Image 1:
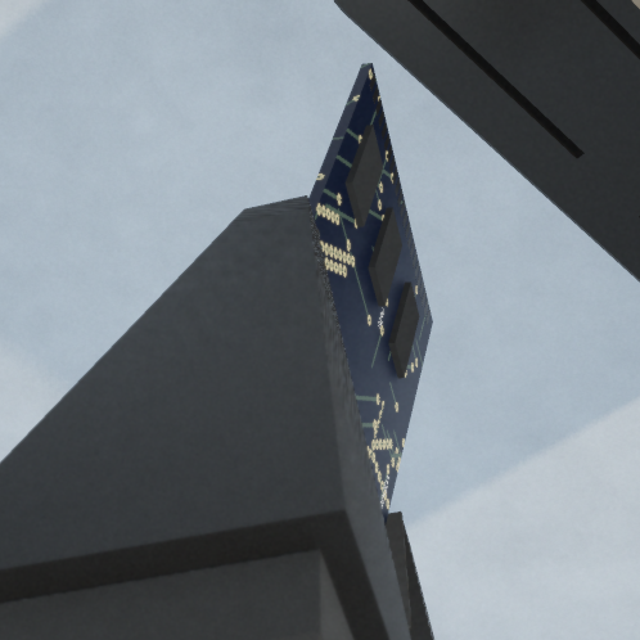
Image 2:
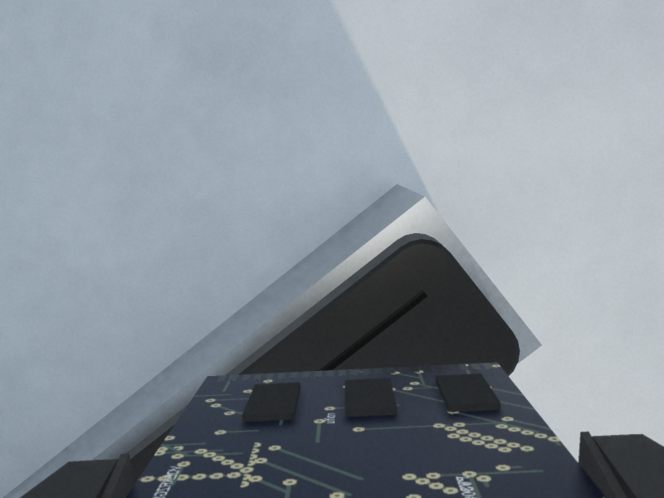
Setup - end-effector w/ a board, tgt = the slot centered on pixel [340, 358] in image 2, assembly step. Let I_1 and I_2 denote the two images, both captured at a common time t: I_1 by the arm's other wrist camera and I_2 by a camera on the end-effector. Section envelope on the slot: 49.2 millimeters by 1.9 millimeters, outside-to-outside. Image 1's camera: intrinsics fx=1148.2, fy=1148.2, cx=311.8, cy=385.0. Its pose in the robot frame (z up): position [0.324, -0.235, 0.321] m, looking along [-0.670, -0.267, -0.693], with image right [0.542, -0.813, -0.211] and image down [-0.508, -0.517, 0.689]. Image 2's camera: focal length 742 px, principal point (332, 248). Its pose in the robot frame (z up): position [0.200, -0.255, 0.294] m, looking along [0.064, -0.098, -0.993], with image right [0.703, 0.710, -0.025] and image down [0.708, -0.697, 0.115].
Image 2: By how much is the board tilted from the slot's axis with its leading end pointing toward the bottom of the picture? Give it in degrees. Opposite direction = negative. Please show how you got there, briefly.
Leading end at (351, 373)
30 mm back along its center line: (354, 436)
If it were straight, that would be at (352, 439)
The difference has a component of 2.6 px toward the top of the picture
At about 7.51 px/mm, that's 2.6 / 7.51 = 0.3 mm
Its tail end leans asin(0.3 / 30) = 1° that way, so its leading end points toward the bottom of the picture
Final answer: 1
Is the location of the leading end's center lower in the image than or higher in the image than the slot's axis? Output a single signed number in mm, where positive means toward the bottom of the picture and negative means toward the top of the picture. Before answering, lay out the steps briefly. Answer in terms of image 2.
Leading end at (351, 373), slot at (340, 358)
Gap along the axis ≈ 44.7 mm
Pushed straight in, it lands at (351, 318)
Its miss has a component of 40.2 px toward the top of the picture
Scale that way ≈ 4.27 px/mm
Offset = 40.2 / 4.27 = 9.4 mm
Final answer: -9.4
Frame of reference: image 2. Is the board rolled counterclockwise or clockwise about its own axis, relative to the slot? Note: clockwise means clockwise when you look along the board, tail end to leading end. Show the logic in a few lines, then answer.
Across its leading end, its midline runs from (210, 380) to (494, 366)
Matched to the slot, that would run from (242, 458) to (464, 286)
So it's rolled about 36° clockwise
Final answer: clockwise
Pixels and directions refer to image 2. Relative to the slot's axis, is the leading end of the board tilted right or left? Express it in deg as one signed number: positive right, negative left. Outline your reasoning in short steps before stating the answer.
Leading end at (351, 373)
30 mm back along its center line: (354, 436)
If it were straight, that would be at (352, 439)
The difference has a component of 2.0 px right
At about 7.79 px/mm, that's 2.0 / 7.79 = 0.3 mm
Its tail end leans asin(0.3 / 30) = 1° that way, so its leading end points left
Final answer: -1
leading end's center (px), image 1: (400, 203)
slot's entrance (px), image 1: (490, 71)
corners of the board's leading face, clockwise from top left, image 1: (362, 66), (373, 65), (432, 318), (423, 319)
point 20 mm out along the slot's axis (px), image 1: (478, 129)
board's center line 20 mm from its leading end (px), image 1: (377, 281)
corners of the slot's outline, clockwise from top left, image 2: (256, 418), (421, 290), (427, 296), (261, 425)
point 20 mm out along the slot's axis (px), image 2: (339, 384)
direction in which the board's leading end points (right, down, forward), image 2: [0.02, -0.10, 0.99]
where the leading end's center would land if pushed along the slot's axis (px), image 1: (438, 63)
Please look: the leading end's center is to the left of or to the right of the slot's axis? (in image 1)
left
